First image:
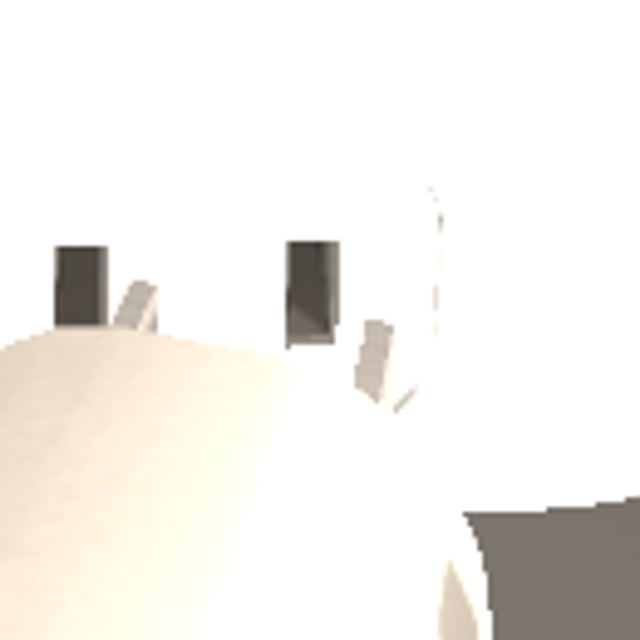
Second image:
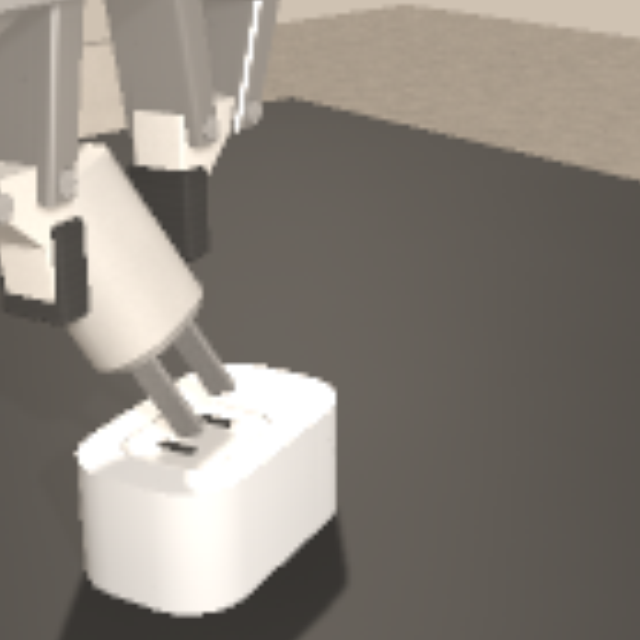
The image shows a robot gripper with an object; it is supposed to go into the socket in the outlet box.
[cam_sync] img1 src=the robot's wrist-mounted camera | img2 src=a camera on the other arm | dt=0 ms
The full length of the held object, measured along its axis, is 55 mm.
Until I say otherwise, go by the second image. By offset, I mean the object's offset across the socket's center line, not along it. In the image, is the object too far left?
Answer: No

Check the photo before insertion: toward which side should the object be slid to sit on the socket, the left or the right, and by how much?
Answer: The left, 2.5 mm

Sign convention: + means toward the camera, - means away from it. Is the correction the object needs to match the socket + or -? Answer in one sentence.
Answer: The correction is +.

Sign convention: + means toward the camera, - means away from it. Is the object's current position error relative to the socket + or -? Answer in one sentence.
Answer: The error is -.

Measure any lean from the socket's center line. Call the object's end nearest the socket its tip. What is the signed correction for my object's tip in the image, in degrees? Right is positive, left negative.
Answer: -31°

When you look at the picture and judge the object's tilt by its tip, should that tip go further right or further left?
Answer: The tip should go further left.

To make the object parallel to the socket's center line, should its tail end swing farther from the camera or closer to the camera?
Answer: Closer

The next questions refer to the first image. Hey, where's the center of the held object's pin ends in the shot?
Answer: (260, 360)

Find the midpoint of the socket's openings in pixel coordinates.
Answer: (196, 297)

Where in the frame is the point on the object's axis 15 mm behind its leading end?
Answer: (209, 514)

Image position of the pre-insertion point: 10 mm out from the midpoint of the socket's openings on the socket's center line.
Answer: (212, 475)

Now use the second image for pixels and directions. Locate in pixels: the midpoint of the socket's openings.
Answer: (196, 433)

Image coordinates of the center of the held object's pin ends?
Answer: (209, 413)

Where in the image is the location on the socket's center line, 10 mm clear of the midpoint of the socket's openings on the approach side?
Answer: (194, 385)

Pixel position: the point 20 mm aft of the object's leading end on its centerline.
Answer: (150, 329)

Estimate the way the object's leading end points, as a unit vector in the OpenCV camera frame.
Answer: [0.53, 0.80, 0.28]

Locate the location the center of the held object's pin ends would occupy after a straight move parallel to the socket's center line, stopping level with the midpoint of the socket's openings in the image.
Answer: (209, 428)

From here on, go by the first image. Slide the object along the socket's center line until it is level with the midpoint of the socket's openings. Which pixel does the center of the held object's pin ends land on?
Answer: (253, 307)
